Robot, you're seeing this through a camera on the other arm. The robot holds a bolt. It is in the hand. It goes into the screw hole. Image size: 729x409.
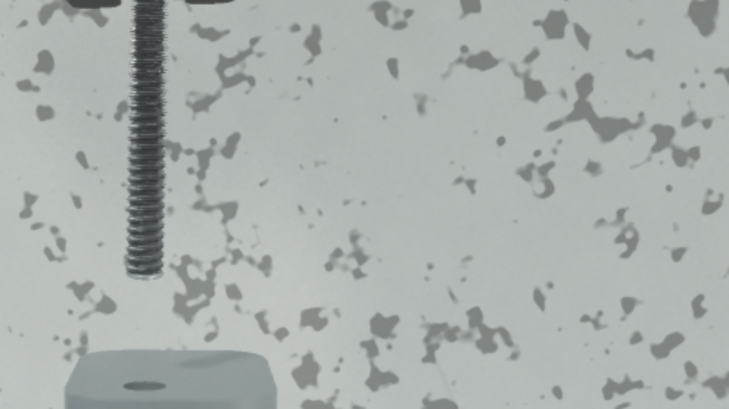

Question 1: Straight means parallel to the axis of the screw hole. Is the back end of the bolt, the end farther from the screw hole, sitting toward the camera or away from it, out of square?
Toward the camera

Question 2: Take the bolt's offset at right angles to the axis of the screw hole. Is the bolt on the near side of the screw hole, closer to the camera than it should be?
No

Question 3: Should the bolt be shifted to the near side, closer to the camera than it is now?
Yes
